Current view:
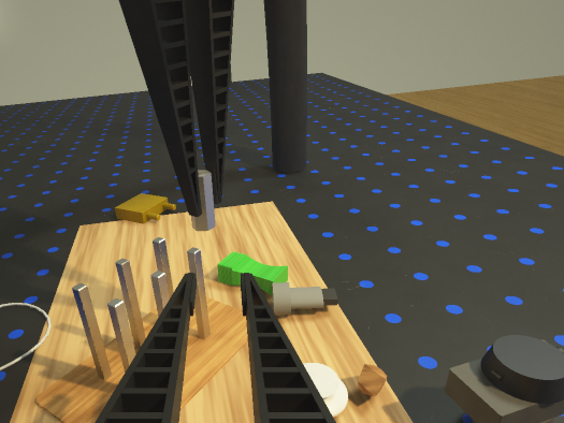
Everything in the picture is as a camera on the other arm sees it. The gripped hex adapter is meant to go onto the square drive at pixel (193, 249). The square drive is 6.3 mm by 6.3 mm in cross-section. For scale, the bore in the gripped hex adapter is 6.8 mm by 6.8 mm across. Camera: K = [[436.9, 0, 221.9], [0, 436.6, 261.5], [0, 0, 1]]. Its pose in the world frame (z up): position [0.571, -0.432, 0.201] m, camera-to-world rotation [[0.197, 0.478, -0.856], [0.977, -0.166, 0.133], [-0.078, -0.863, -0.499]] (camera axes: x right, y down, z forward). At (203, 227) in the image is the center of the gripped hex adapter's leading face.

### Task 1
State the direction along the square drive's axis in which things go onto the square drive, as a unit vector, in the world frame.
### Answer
[0.00, 0.00, -1.00]
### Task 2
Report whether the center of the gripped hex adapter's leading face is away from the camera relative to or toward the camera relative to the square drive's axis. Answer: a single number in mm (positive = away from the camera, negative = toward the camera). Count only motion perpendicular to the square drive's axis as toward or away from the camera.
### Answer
7.5
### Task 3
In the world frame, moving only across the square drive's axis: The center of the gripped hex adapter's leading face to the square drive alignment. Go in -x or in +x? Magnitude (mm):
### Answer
+x, 6.7 mm
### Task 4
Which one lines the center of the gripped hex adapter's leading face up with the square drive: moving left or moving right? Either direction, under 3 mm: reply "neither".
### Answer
Left
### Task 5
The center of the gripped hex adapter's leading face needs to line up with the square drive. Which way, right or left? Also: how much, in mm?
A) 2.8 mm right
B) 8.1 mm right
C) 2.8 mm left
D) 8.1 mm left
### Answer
D
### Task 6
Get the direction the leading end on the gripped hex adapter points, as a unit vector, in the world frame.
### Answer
[0.03, -0.01, -1.00]
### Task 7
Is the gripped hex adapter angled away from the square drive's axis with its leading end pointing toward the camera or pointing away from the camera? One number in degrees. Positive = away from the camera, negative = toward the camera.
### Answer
-2.0
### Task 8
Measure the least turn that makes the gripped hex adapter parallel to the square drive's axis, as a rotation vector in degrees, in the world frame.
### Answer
[1, 2, 0]
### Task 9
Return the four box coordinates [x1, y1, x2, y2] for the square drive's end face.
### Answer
[187, 247, 199, 252]
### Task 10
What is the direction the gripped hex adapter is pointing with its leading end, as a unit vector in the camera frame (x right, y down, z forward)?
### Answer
[0.07, 0.88, 0.47]
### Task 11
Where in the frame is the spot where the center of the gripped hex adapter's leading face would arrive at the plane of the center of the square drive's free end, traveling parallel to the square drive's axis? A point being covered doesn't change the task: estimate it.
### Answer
(205, 242)
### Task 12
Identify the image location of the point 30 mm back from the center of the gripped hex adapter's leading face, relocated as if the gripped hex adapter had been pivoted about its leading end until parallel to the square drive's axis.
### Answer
(198, 181)
